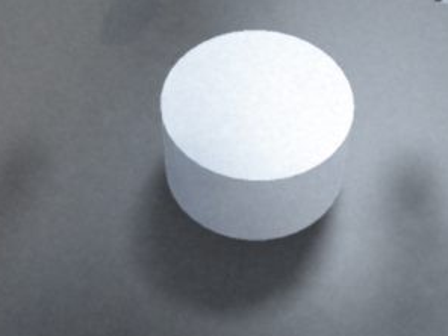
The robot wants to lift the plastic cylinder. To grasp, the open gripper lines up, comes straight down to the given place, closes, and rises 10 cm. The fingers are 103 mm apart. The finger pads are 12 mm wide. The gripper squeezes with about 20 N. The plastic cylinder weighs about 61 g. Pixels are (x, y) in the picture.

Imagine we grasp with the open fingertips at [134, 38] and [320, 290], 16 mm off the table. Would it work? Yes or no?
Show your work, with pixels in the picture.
Way in: clear.
The fingers overlap it by 14 mm from their tips.
Width at the pads: 50 mm
Once gripped, the pads press on it about 20° from head-on.
Weight: about 61 g
Center of mass: [255, 133], 13 mm horizontally from the middle of where it's gripped
The pads can hold that.
Answer: Yes
